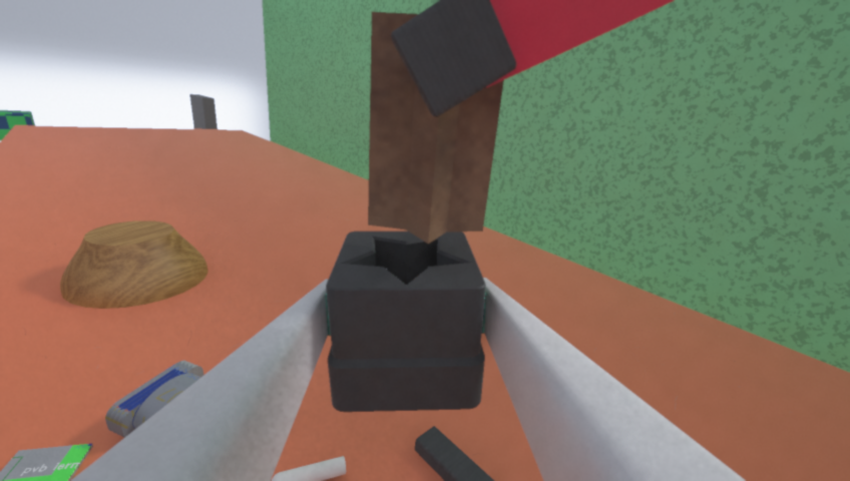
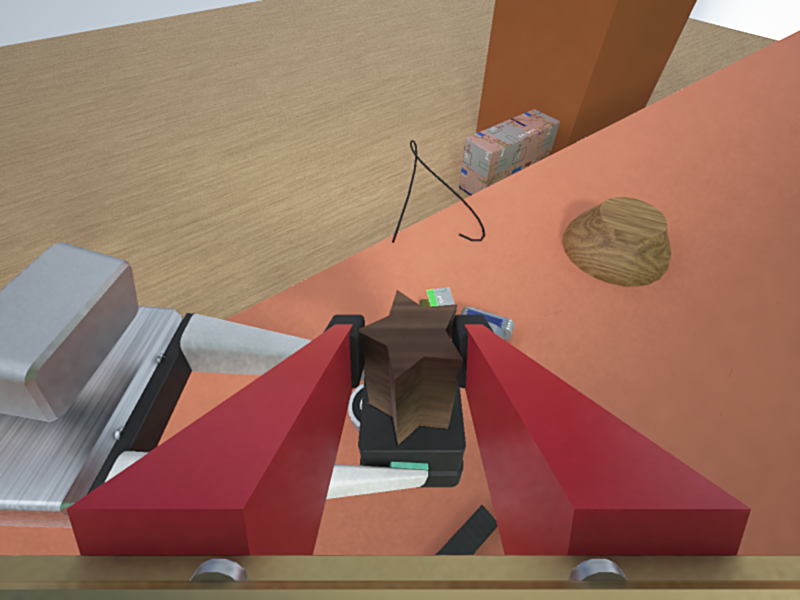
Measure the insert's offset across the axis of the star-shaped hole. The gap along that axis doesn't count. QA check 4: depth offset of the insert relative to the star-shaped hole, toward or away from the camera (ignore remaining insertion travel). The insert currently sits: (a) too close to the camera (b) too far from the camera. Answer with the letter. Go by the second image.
a

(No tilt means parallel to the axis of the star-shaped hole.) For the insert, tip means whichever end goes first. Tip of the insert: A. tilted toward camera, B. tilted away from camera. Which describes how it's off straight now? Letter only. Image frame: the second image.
B

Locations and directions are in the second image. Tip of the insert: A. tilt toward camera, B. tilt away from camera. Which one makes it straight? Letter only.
A
